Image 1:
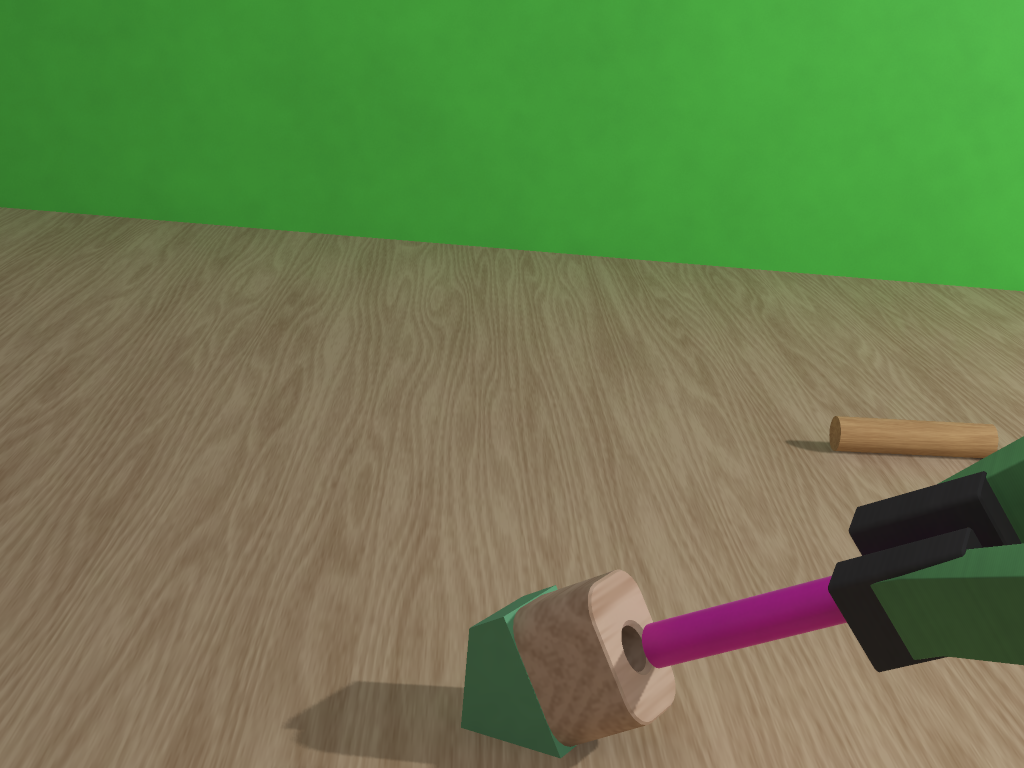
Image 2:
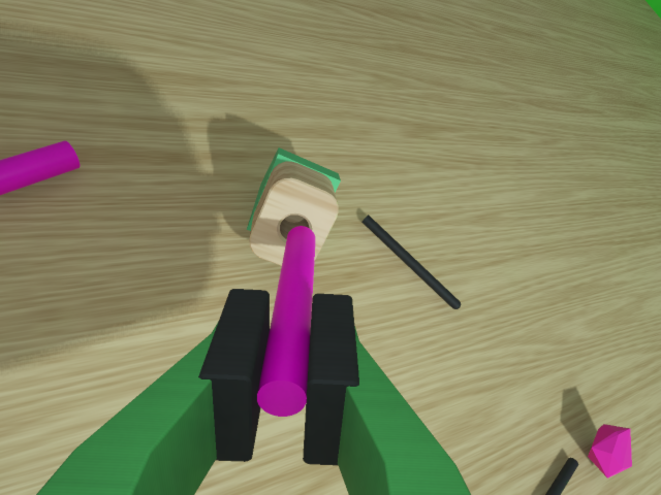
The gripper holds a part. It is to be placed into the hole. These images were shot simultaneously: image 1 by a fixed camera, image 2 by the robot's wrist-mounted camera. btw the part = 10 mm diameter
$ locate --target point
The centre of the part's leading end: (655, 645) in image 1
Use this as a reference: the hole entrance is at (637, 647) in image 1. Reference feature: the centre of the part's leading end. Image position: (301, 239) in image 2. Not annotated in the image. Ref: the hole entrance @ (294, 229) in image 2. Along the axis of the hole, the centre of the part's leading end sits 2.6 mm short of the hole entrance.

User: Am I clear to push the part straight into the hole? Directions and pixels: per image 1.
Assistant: Not yet. Tilt the part's back end 3° up in the image and 4° away from the camera, pivoting on its tip. Move the part 0.8 mm up in the image and 3.3 mm towards the camera. Then slide it straight in.
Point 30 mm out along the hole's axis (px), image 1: (756, 610)
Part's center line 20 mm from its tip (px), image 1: (732, 626)
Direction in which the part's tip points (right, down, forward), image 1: [-0.78, 0.29, 0.56]
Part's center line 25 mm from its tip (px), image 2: (296, 275)
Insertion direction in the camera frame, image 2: [-0.09, -0.46, 0.88]
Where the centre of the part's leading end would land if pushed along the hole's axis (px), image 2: (301, 235)
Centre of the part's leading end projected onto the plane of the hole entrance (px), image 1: (645, 648)

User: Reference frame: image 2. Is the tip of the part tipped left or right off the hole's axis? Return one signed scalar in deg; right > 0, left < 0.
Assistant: 5

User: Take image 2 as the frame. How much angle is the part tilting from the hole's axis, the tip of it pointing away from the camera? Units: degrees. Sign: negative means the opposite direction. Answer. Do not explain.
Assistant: 0
